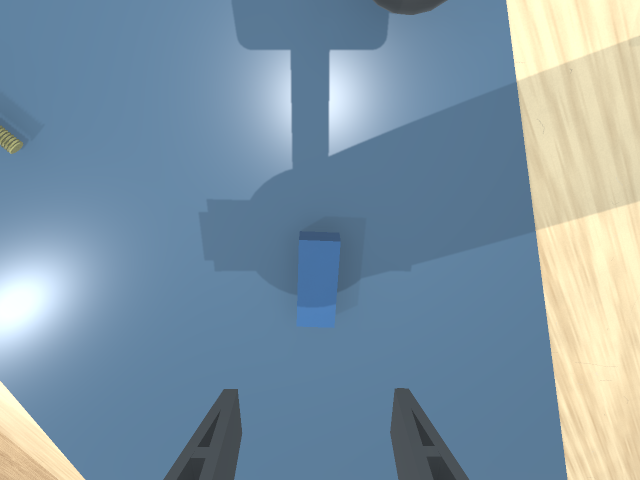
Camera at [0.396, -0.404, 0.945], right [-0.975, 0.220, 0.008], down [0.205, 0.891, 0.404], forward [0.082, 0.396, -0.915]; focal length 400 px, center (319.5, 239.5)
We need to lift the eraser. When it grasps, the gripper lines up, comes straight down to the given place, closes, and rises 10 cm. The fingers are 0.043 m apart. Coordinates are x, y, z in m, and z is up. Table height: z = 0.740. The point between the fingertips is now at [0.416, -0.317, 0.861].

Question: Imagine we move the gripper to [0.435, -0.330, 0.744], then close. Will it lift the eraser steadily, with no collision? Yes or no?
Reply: No

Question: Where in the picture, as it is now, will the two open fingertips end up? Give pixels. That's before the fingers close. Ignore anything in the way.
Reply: [236, 227] and [315, 227]
